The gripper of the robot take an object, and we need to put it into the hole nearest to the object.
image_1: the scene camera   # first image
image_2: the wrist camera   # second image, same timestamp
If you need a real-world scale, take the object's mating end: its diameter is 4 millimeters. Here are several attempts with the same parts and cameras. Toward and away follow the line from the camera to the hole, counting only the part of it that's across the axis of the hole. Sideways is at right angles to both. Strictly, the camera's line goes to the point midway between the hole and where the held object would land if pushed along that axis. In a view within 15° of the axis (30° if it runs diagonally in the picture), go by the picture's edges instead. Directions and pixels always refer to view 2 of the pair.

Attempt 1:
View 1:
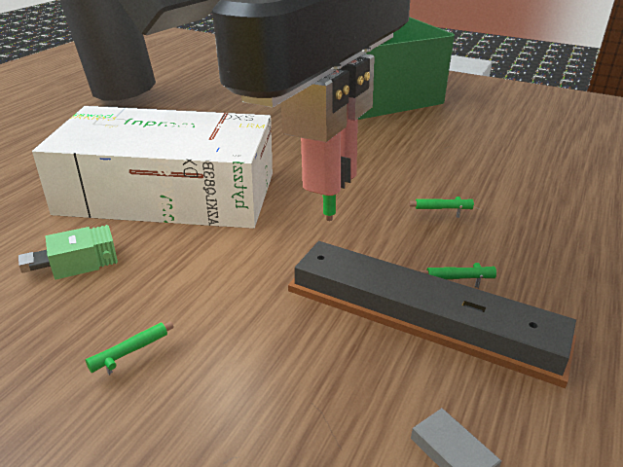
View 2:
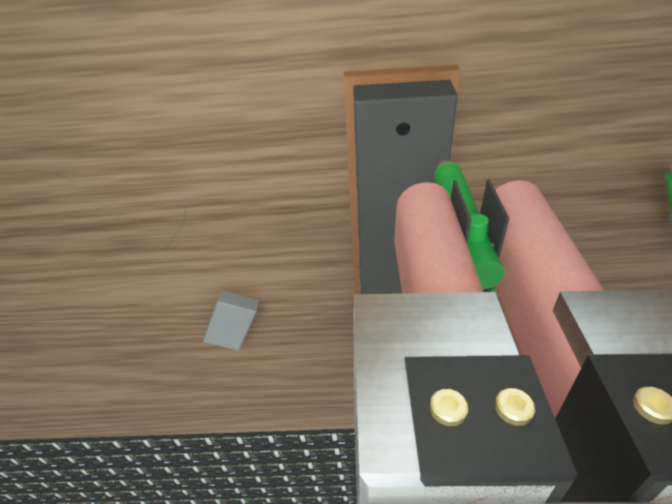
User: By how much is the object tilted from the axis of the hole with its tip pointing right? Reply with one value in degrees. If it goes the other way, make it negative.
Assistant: -1
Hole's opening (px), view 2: (403, 129)
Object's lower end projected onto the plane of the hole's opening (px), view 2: (432, 129)

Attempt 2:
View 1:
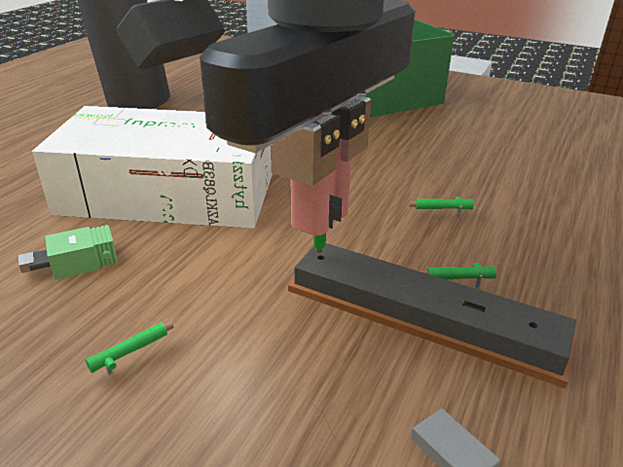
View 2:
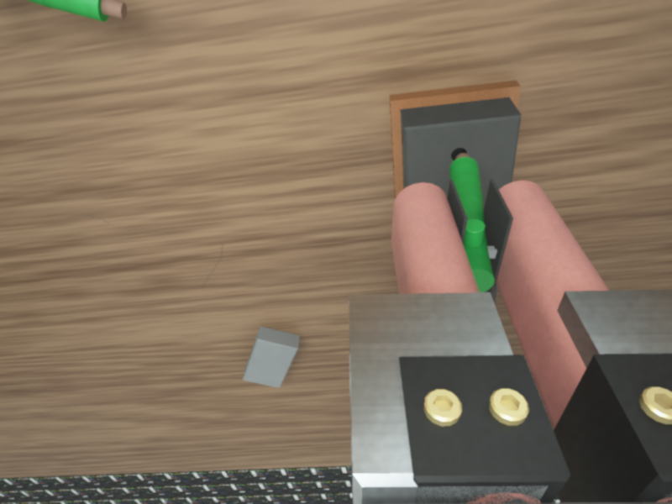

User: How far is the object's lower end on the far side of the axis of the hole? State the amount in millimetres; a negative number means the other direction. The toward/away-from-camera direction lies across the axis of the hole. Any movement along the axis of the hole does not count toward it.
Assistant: -1.1

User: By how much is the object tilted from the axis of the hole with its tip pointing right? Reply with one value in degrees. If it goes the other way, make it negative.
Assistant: 8
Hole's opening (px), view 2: (459, 154)
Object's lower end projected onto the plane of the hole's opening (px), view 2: (459, 151)
